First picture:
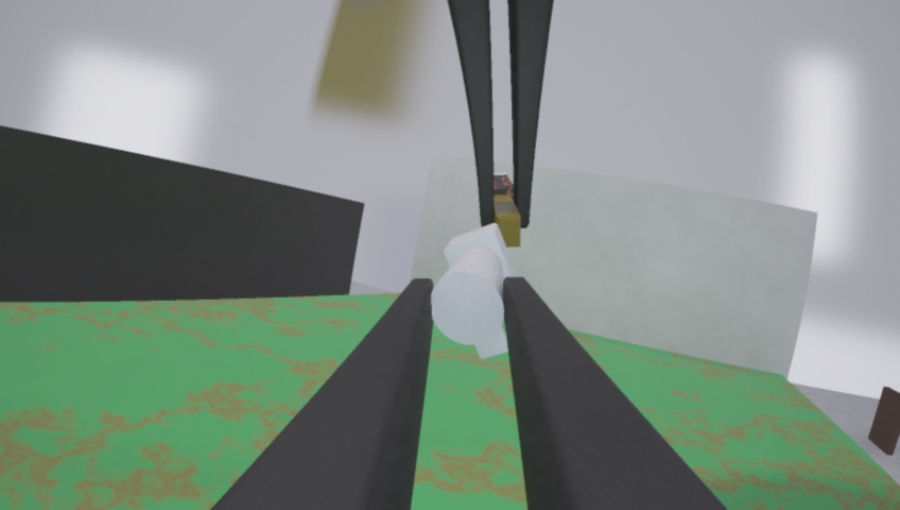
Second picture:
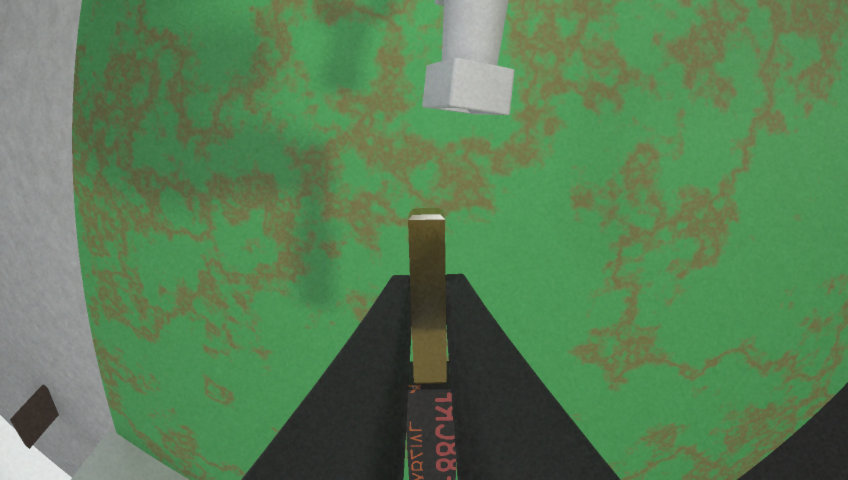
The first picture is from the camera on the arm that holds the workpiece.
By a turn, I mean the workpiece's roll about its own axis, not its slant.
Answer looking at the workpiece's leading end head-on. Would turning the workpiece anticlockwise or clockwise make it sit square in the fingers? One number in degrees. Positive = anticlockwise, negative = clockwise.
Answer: 21
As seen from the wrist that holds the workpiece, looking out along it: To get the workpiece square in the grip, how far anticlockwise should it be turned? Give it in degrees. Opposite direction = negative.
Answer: -21
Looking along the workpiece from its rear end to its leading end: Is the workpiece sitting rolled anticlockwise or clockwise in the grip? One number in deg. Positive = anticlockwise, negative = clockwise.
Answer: 21
